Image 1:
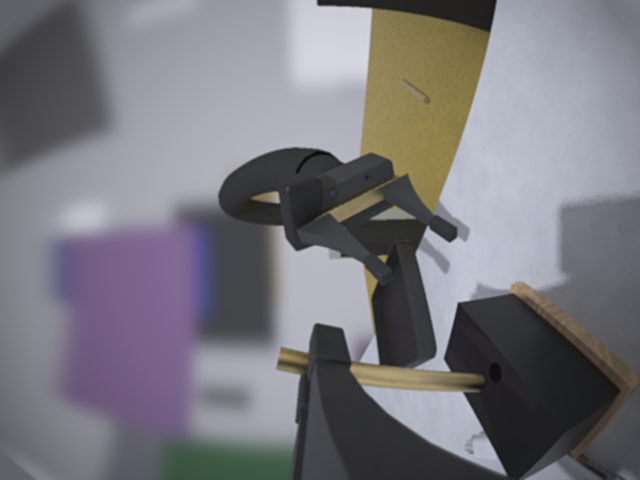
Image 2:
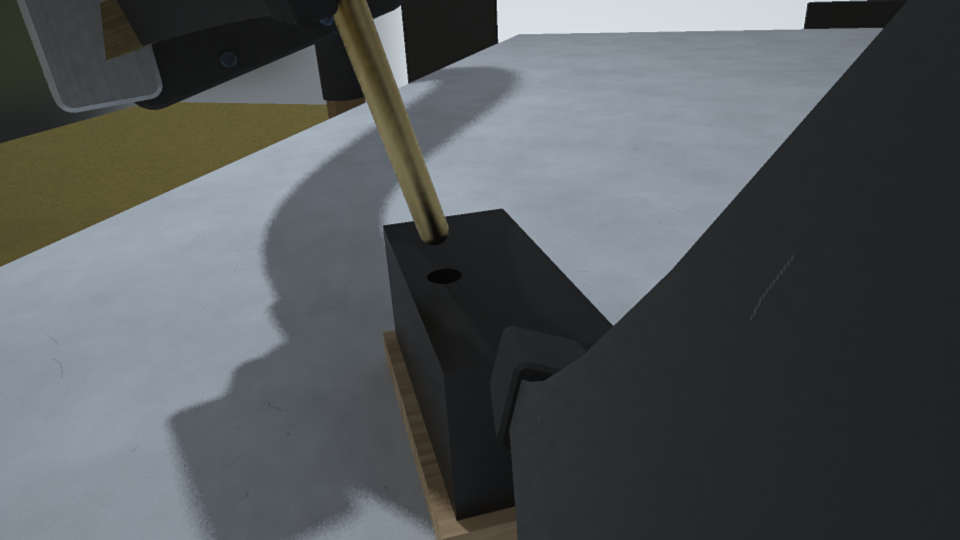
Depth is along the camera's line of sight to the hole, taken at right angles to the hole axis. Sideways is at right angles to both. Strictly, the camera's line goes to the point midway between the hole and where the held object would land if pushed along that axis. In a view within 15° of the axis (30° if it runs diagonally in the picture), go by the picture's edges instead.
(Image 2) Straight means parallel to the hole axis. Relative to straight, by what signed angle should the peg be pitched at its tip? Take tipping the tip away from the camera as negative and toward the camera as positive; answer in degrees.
+7°
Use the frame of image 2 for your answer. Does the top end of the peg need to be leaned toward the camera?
No
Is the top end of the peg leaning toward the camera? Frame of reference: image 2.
Yes
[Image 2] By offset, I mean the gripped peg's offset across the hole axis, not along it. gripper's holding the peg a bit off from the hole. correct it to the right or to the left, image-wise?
to the right
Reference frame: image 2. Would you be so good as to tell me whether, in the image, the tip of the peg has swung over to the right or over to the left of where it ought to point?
It has swung 14° over to the right.
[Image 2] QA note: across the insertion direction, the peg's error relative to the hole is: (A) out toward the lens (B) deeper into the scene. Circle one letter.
B
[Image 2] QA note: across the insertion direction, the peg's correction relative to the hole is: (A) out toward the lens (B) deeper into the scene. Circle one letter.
A
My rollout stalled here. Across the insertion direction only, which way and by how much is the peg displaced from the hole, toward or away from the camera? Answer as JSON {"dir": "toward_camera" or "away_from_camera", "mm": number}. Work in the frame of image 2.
{"dir": "away_from_camera", "mm": 3}
